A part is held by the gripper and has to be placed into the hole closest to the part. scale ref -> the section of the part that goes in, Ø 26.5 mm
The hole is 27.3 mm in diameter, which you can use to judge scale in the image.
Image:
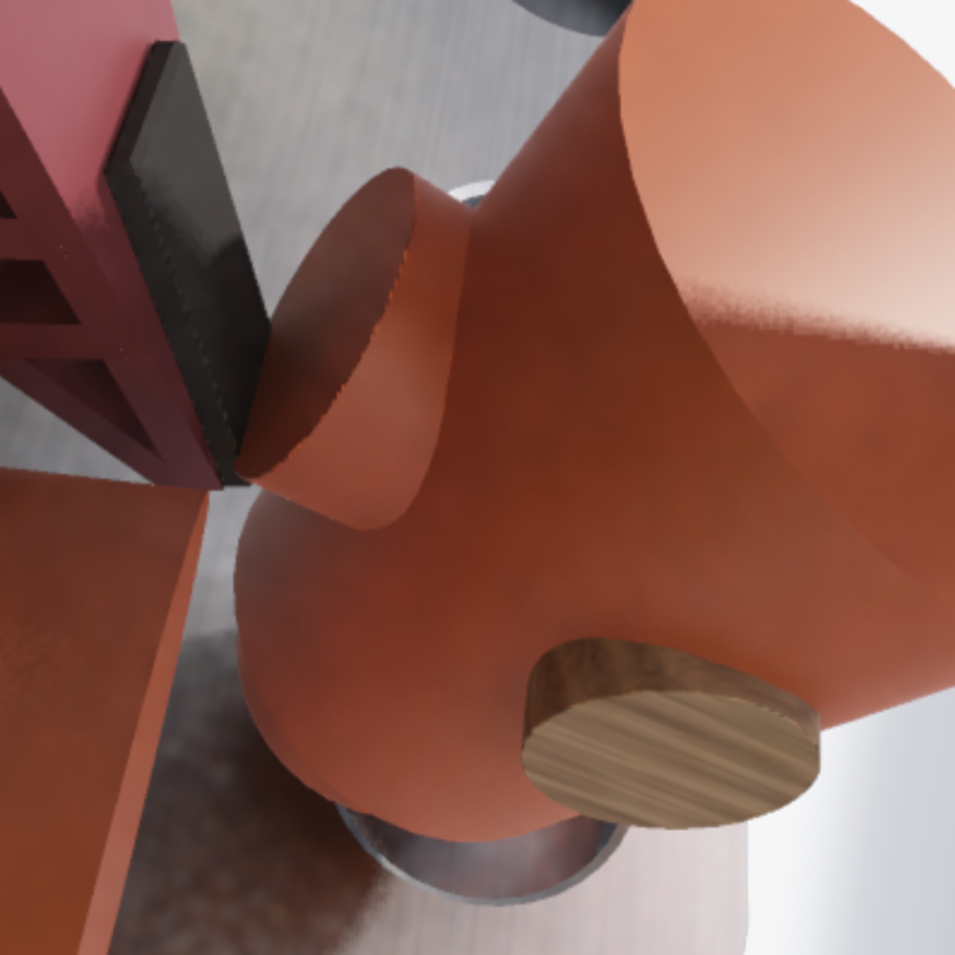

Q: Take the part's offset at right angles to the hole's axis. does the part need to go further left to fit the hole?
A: no

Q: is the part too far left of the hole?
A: yes

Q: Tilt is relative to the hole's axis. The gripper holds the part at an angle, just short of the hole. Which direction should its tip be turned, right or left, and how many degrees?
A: Right, 19.3 degrees

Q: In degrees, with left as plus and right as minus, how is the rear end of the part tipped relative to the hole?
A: -19.3°

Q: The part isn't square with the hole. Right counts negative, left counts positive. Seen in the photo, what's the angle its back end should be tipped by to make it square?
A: 19.3°
